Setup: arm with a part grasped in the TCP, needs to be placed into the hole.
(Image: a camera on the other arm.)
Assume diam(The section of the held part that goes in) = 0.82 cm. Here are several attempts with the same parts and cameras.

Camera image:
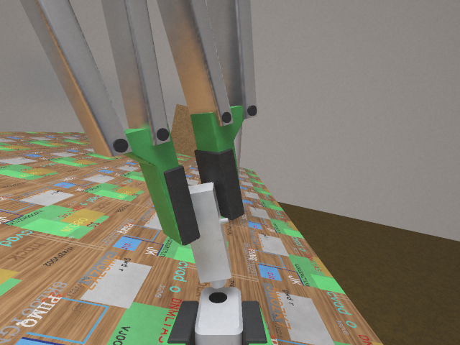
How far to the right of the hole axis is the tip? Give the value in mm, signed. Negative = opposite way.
0.3
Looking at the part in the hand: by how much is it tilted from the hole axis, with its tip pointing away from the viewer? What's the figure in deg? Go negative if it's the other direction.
7.2
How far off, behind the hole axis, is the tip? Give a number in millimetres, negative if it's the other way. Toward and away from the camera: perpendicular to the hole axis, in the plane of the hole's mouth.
1.3
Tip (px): (218,283)
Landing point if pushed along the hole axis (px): (218,295)
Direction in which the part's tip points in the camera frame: [0.18, 0.94, 0.29]
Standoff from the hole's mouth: 7.0 mm

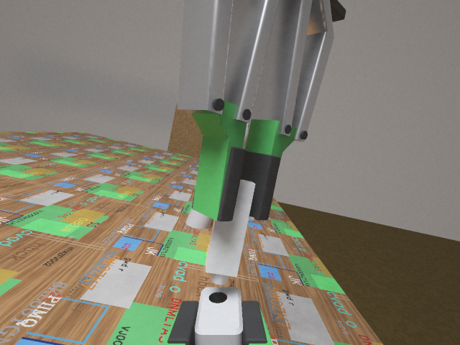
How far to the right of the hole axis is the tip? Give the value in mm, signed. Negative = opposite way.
0.3
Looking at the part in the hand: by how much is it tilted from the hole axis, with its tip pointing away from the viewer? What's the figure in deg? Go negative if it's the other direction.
-5.3
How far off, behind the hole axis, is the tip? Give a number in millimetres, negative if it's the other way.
-0.3
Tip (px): (218,281)
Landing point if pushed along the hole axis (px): (218,297)
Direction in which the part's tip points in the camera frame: [-0.19, 0.98, 0.06]
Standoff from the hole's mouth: 9.0 mm

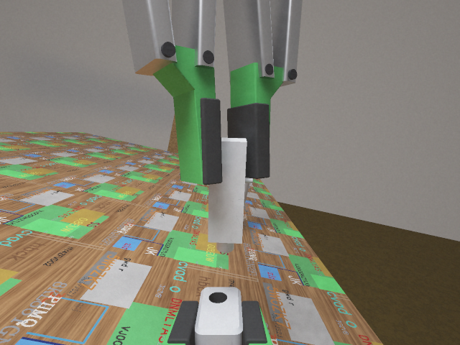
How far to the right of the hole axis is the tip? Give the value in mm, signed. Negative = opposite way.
3.5
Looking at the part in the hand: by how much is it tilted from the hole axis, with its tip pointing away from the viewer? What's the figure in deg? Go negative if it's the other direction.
5.2
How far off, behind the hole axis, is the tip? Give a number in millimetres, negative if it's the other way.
-4.6
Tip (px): (225,248)
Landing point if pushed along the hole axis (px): (225,303)
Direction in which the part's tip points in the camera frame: [-0.03, 0.97, 0.25]
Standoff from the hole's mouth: 27.9 mm

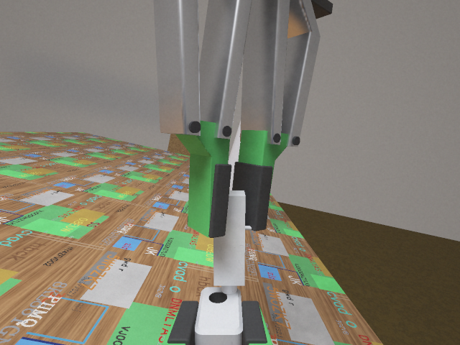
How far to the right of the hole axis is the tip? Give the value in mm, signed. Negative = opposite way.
5.7
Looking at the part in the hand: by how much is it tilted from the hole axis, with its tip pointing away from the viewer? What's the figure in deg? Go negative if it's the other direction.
0.0
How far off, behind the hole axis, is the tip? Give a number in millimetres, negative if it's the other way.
4.3
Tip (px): (229,289)
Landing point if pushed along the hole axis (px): (229,292)
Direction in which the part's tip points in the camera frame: [0.00, 0.99, 0.16]
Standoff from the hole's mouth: 1.3 mm

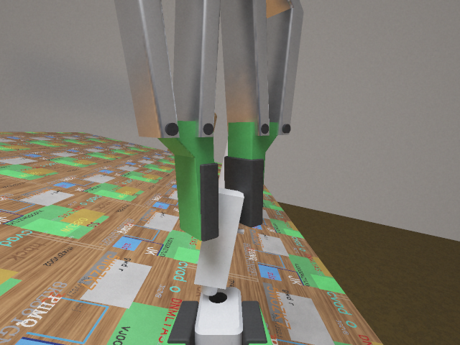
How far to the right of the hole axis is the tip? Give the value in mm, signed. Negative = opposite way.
-4.6
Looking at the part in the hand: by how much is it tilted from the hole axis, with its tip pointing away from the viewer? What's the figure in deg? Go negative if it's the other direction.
1.0
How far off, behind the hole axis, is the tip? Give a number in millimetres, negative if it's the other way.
-0.7
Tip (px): (208,290)
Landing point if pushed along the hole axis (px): (208,298)
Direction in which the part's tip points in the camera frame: [-0.18, 0.97, 0.16]
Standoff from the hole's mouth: 4.2 mm

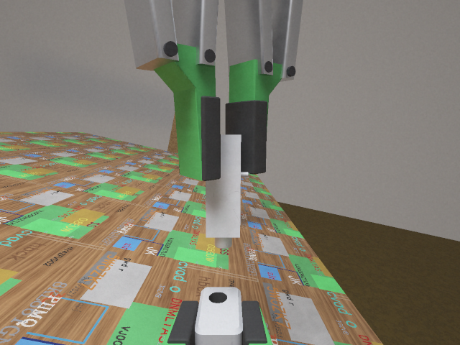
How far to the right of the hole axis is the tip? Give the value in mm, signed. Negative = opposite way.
2.7
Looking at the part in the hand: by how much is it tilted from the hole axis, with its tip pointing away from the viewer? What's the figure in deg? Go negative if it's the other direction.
-1.3
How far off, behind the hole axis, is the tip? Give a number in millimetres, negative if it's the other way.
-4.7
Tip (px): (223,245)
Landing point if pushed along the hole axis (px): (223,303)
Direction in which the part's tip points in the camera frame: [0.00, 0.99, 0.14]
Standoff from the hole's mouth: 29.5 mm

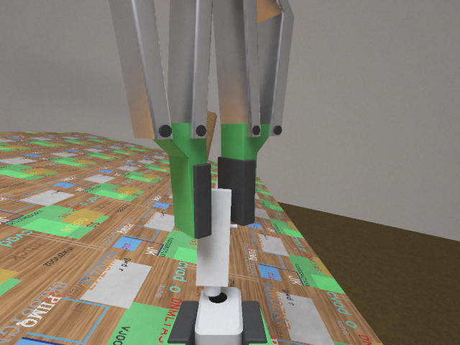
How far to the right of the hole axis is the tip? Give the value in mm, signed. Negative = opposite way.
-2.8
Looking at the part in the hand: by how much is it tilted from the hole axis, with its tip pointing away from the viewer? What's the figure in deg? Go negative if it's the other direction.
-6.5
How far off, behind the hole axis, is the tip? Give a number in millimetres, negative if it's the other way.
-0.9
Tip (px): (212,292)
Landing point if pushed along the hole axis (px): (212,298)
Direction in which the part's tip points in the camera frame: [-0.04, 1.00, 0.04]
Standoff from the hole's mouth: 3.3 mm
